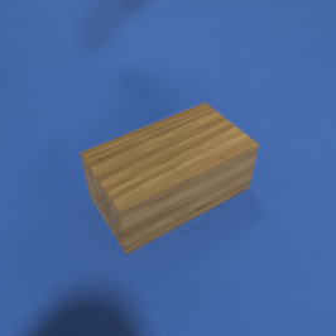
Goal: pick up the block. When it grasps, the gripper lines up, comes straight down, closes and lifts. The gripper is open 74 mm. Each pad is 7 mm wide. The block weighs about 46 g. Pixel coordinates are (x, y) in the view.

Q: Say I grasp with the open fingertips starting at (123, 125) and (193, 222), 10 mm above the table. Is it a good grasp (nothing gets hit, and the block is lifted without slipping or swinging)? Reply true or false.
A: true
